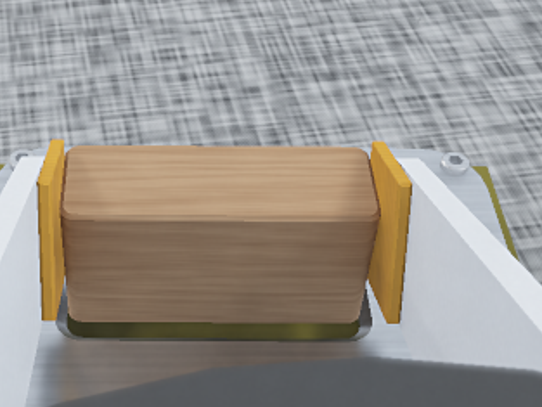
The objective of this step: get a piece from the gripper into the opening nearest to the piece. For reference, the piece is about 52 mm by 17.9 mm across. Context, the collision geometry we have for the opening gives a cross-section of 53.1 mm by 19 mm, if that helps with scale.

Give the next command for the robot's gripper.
It's lined up and straight, so slide it straight in.
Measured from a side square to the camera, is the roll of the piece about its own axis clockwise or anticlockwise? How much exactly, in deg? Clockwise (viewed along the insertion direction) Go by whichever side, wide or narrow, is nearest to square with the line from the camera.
4.4 degrees anticlockwise
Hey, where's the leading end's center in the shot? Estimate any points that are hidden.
(212, 286)
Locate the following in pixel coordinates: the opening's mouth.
(212, 290)
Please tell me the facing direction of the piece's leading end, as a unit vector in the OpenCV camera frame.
[-0.01, 0.74, 0.68]
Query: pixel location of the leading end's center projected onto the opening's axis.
(212, 286)
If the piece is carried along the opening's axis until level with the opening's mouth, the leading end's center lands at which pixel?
(212, 290)
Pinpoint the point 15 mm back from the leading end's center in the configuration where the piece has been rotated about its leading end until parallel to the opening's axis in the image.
(216, 229)
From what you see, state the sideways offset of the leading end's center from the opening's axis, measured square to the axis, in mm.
0.0
